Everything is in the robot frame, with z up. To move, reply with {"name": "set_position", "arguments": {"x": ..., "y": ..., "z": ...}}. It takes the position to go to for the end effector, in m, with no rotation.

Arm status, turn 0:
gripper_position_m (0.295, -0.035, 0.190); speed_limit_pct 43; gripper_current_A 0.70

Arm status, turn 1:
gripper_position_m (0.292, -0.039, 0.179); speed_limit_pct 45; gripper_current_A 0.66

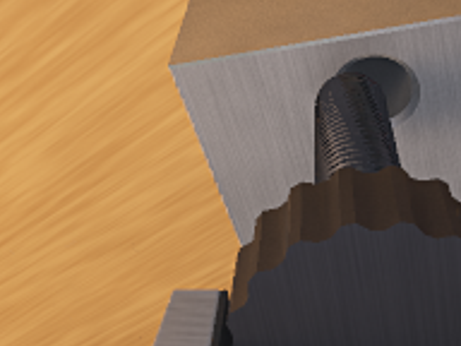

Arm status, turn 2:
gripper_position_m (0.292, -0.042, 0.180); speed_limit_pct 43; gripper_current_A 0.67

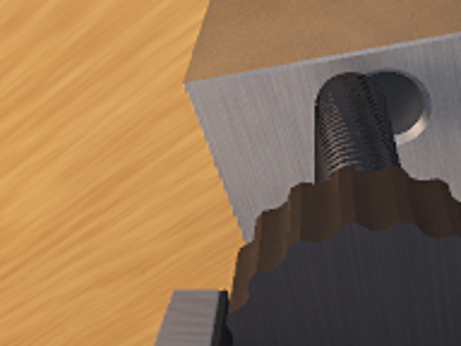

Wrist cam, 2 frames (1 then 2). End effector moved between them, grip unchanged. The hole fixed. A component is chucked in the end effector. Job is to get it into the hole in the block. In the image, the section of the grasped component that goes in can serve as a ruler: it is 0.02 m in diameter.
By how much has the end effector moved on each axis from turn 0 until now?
(-0.003, -0.007, -0.010)

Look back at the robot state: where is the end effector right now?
(0.292, -0.042, 0.180)
